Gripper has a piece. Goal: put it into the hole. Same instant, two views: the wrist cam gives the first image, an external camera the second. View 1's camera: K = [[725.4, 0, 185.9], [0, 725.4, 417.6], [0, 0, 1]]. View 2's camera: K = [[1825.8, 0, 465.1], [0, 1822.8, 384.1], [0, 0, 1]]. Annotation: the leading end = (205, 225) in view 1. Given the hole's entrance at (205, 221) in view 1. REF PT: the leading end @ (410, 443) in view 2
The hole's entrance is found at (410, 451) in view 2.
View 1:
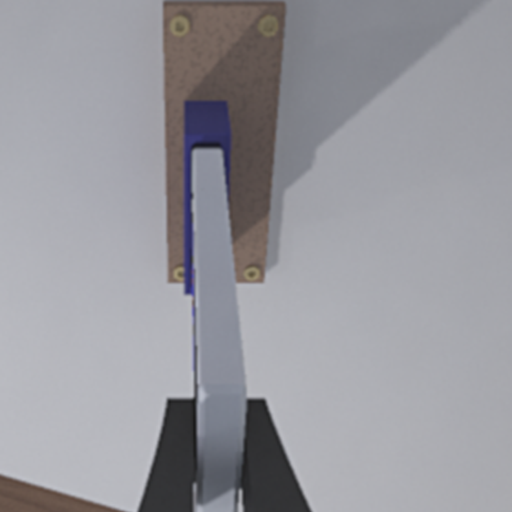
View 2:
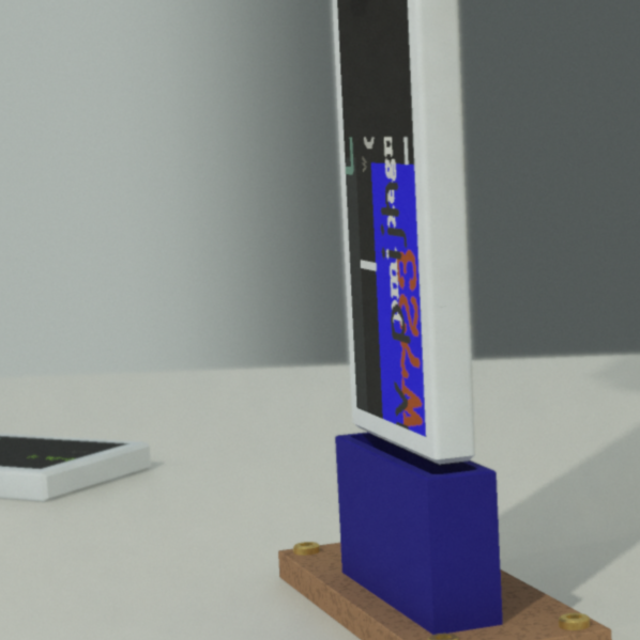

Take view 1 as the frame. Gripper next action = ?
It's lined up and straight, so push it straight in.
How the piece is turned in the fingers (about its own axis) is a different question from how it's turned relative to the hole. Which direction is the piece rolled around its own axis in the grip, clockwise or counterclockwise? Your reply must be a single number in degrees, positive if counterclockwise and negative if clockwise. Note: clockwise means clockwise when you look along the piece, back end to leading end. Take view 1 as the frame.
0
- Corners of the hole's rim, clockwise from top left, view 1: (191, 141), (223, 141), (218, 290), (190, 290)
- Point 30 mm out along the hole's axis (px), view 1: (207, 266)
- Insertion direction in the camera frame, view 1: [0.00, -0.65, 0.76]
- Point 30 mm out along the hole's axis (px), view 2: (404, 310)
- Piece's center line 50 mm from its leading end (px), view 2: (400, 205)
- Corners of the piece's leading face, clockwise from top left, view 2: (358, 427), (386, 424), (469, 460), (439, 464)
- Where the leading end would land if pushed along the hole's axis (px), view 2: (411, 451)
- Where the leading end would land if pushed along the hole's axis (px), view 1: (205, 222)
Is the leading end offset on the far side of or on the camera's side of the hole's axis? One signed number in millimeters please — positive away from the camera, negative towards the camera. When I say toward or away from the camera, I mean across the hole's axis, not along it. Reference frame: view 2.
-0.4
